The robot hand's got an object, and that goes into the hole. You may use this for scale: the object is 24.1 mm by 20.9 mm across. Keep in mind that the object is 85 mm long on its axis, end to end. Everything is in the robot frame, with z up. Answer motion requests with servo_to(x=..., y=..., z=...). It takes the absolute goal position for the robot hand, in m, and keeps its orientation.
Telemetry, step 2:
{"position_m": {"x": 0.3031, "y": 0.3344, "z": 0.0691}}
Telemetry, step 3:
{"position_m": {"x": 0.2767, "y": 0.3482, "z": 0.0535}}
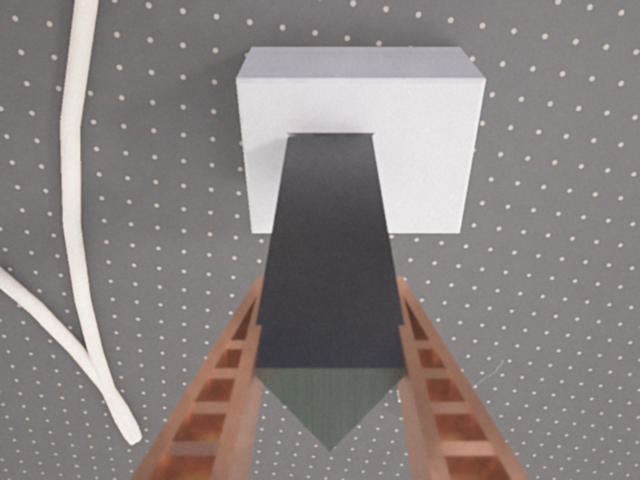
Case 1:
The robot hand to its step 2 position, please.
servo_to(x=0.3031, y=0.3344, z=0.0691)
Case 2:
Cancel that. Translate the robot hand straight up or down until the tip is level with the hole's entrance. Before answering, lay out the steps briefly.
Now at {"x": 0.2767, "y": 0.3482, "z": 0.0535}
Move by {"x": 0.0000, "y": 0.0000, "z": -0.0020}
x: 0.2767 + 0.0000 = 0.2767
y: 0.3482 + 0.0000 = 0.3482
z: 0.0535 - 0.0020 = 0.0515
Final answer: servo_to(x=0.2767, y=0.3482, z=0.0515)
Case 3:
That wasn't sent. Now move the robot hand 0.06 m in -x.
servo_to(x=0.2167, y=0.3482, z=0.0535)
